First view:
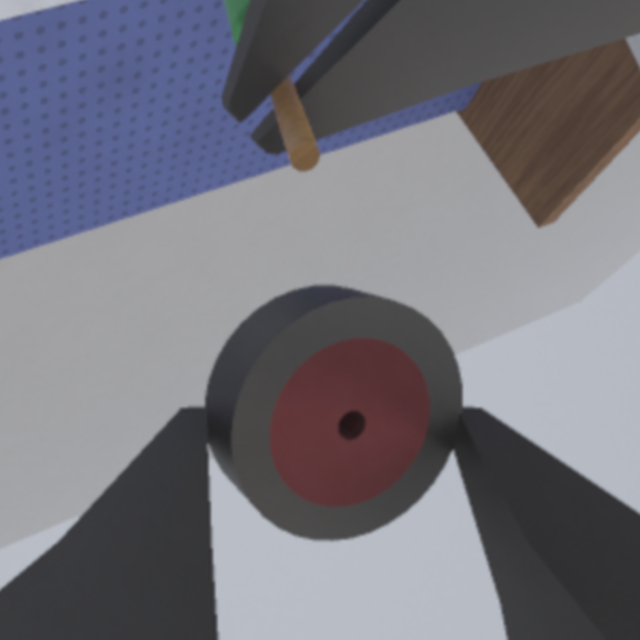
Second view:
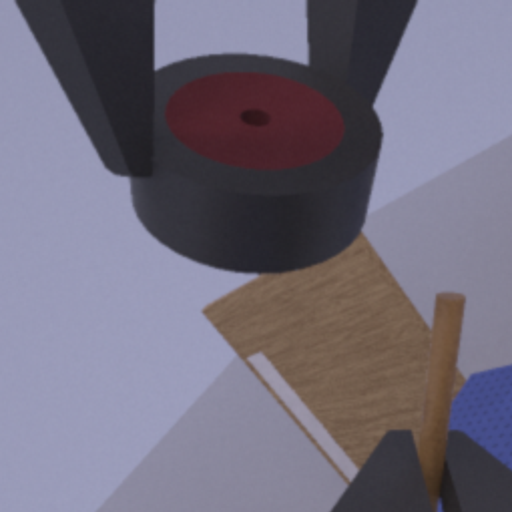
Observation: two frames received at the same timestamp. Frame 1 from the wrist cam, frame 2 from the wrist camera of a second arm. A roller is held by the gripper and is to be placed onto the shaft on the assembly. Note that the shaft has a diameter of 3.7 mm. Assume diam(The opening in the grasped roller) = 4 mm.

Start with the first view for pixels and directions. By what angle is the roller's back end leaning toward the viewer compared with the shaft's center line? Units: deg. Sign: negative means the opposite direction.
16
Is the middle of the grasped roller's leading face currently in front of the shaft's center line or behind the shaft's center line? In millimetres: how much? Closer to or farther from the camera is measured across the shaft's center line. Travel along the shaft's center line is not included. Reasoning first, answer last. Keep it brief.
The first view: leading end at [311, 400], shaft at [304, 157]
The second view: leading end at [250, 200], shaft at [450, 295]
Let g be the gap along the axis, d the offset away from the first view's camera, and s the offset to the right in the first view
s ≈ -7.3 mm
In the first view it looks 31.0 mm out along the axis: 0.4 g + 0.91 d + 0.08 s = 31.0
In the second view it looks 11.0 mm out along the axis: 0.97 g + 0.05 d - 0.24 s = 11.0
Solving: g = 7.9 mm, d = 31.2 mm
Answer: behind, 31.2 mm
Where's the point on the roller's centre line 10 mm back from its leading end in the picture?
[344, 421]
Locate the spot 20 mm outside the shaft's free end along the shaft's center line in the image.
[331, 233]
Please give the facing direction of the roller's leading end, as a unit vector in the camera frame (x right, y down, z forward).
[-0.27, -0.33, 0.90]
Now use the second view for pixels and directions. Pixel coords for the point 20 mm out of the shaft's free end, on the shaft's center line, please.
[473, 112]
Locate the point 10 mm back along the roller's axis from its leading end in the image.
[254, 132]
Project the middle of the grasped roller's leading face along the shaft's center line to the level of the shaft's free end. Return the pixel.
[251, 259]
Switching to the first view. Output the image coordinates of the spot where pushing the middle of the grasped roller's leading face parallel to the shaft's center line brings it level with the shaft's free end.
[303, 366]
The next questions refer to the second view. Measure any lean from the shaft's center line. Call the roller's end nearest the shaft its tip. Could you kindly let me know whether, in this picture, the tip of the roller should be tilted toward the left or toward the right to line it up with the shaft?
The tip should be tilted toward the right.
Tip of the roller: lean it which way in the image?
Right
